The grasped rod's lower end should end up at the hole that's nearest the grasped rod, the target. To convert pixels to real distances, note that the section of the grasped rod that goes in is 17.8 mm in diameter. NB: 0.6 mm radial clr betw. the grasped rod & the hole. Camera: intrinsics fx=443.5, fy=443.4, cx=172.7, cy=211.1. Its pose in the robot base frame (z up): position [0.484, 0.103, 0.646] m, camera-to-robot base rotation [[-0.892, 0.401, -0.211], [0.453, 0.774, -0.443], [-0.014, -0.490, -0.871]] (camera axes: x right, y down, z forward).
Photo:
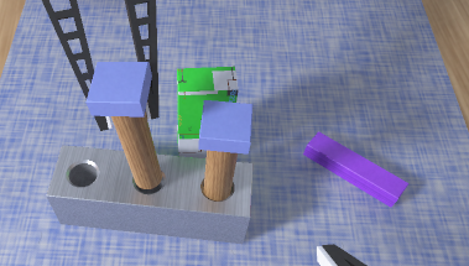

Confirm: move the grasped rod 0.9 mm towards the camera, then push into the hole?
Not yet. That move goes the wrong way. Swing the grasped rod's upper end 6° right, pivoting on its bottom. Move the grasped rod 0.9 mm away from the camera. Then slide it straight in.
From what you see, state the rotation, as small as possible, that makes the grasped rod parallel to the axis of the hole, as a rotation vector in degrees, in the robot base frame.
[-2, -6, 0]
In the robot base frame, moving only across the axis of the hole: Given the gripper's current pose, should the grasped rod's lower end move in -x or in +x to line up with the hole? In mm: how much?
0.7 mm -x
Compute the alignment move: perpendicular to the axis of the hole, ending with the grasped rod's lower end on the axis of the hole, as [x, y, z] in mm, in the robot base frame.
[-0.7, -0.7, 0.0]
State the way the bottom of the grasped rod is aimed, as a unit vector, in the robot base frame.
[-0.10, 0.03, -0.99]
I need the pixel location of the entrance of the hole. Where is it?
[149, 180]
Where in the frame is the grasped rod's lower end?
[148, 177]
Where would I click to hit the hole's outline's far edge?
[148, 168]
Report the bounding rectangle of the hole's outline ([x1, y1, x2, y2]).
[135, 168, 163, 192]
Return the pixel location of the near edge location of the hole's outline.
[150, 192]
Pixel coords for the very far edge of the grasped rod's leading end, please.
[147, 166]
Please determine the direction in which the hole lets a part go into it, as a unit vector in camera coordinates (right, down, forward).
[0.01, 0.49, 0.87]
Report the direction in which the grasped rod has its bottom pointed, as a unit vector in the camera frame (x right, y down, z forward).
[0.12, 0.47, 0.88]
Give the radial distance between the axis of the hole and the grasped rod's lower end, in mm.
1.0
